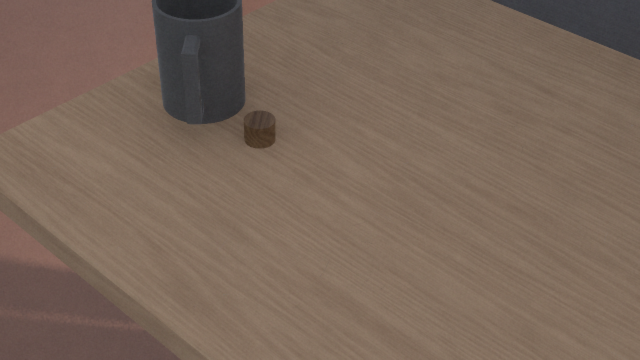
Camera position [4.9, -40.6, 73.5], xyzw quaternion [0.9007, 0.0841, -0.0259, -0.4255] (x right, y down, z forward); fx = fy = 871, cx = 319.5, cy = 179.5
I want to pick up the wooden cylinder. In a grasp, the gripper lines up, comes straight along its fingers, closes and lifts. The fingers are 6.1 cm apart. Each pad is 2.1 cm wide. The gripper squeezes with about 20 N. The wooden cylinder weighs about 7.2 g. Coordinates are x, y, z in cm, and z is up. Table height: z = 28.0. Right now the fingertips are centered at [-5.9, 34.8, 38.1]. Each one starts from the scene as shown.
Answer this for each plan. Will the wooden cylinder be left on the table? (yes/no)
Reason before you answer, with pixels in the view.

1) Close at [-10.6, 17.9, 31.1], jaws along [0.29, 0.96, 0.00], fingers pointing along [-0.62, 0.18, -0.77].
Open fingertips: [226, 130] and [263, 93]
Their height above the table: 3.1 cm
Way in: clear.
Between the pads: nothing. They close 0.4 cm short of it.
Answer: yes

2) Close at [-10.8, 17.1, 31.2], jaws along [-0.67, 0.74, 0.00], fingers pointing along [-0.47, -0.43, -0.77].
Open fingertips: [224, 98] and [259, 134]
Their height above the table: 3.2 cm
Way in: clear.
Between the pads: nothing. They close 0.6 cm short of it.
Answer: yes
